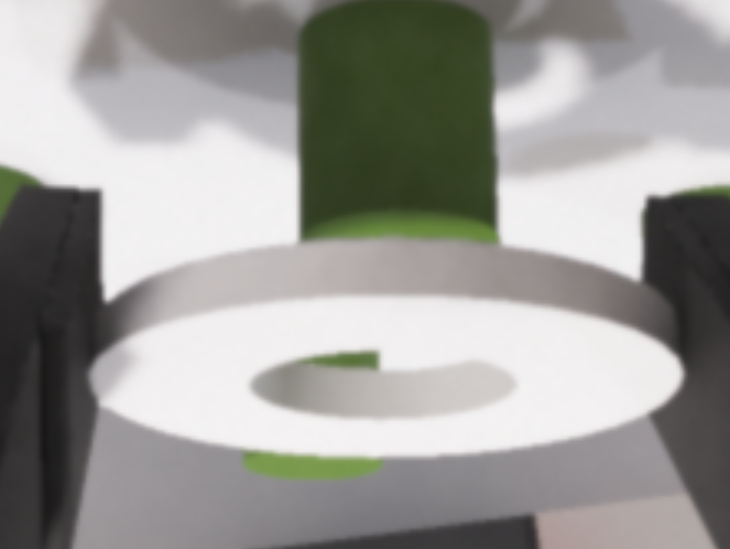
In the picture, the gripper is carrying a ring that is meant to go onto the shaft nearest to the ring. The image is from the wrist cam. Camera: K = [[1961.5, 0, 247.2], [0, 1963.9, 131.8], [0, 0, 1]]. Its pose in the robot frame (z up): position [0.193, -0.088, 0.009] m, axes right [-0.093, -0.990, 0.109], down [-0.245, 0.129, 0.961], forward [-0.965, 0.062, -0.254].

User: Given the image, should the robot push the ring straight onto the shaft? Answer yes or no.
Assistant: Yes. It's lined up and straight, so slide it straight on.

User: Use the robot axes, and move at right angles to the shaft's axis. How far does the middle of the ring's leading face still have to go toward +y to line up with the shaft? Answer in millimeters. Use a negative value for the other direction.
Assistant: -1.5

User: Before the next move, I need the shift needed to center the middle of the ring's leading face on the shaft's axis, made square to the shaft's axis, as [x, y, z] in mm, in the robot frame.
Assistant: [1.5, -1.5, -0.1]

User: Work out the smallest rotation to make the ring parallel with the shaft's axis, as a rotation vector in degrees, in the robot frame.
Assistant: [0, 0, 0]

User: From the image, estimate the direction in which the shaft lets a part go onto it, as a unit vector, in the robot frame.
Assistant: [-0.15, -0.11, -0.98]

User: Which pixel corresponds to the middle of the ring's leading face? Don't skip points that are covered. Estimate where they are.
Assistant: (381,333)

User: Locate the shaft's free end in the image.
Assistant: (399,245)

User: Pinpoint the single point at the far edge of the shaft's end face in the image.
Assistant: (399,277)

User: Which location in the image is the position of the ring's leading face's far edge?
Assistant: (384,407)

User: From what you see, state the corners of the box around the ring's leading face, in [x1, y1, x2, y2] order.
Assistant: [94, 235, 674, 407]

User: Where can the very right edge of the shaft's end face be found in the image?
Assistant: (501,244)

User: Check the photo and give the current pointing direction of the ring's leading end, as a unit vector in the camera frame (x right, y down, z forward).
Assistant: [0.01, -0.92, 0.39]

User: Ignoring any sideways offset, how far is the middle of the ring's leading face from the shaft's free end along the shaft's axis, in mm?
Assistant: 6.4 mm

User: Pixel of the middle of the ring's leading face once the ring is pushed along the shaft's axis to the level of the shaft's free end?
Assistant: (380,252)
